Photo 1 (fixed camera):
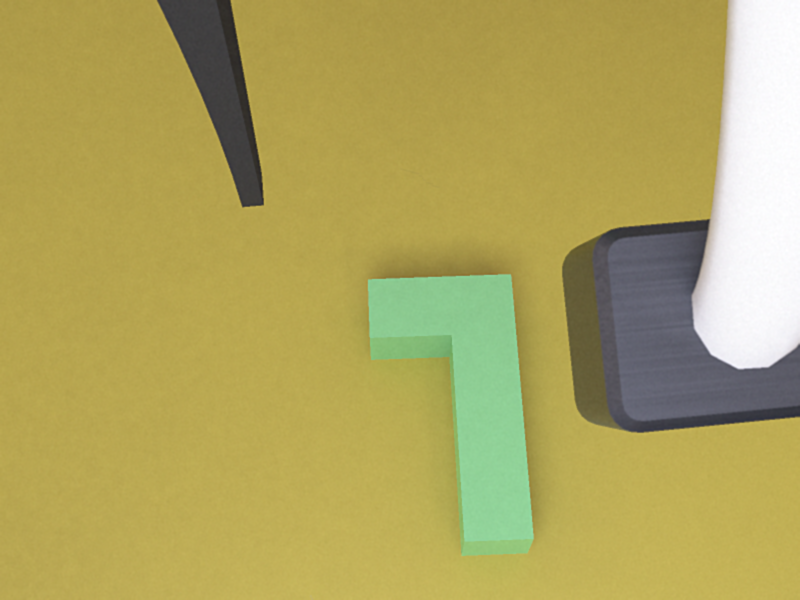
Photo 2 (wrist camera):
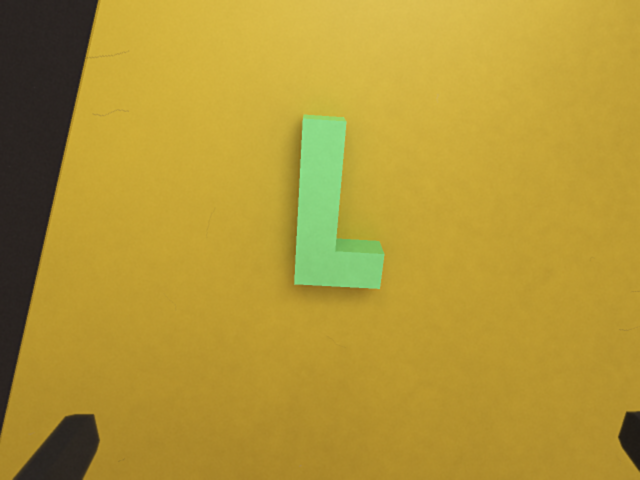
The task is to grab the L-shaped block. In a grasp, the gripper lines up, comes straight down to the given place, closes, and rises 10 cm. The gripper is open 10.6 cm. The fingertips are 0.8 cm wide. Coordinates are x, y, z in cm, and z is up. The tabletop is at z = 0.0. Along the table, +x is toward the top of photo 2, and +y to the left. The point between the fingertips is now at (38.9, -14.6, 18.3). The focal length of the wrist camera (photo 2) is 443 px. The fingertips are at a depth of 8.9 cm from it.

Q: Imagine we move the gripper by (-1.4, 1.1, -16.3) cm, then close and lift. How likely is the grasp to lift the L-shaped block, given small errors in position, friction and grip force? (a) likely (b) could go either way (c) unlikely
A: b
